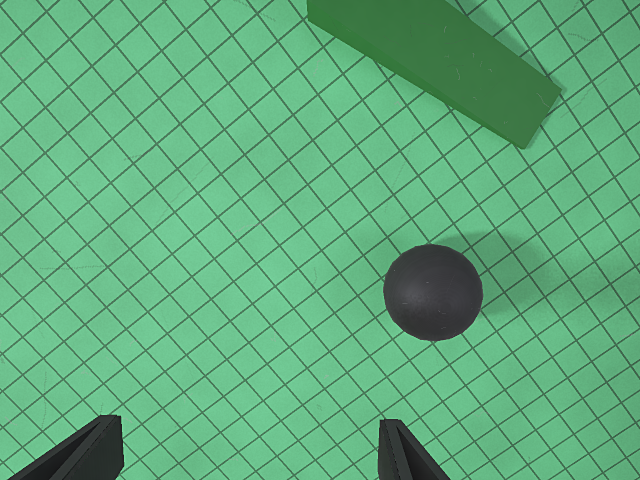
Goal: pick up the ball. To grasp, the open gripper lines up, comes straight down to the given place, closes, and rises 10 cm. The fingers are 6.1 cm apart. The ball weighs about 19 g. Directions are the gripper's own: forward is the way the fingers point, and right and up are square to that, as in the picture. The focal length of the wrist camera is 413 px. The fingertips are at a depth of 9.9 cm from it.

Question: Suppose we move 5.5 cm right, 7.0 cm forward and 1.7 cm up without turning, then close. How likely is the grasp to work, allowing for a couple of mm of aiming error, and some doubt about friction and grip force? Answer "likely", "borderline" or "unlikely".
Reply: borderline

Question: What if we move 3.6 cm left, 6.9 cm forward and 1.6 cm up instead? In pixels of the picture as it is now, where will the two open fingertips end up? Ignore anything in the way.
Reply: (109, 289) and (263, 292)
